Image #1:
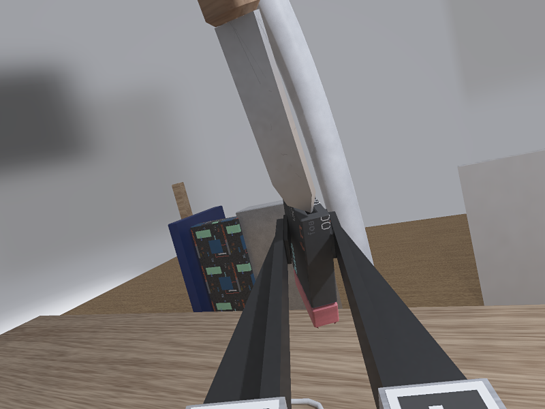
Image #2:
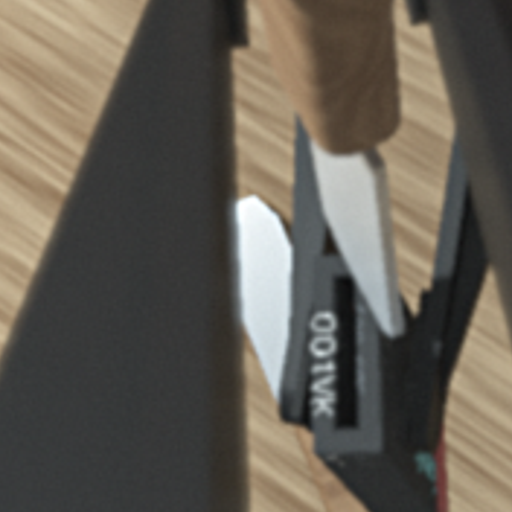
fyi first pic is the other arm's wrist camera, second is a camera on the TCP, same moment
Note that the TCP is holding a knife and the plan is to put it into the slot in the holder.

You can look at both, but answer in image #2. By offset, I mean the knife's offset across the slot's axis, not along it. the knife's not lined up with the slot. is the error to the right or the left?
to the right

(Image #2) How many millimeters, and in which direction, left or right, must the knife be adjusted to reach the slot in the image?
3.9 mm, left

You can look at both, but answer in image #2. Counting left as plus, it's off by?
-3.9 mm

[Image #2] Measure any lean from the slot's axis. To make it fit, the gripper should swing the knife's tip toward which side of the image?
Right

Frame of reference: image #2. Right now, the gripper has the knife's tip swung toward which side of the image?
Left

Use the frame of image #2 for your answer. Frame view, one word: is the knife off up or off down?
up

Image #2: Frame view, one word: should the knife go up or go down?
down

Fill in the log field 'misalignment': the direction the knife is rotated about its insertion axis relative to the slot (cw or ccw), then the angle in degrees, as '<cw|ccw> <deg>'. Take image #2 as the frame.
ccw 26.6
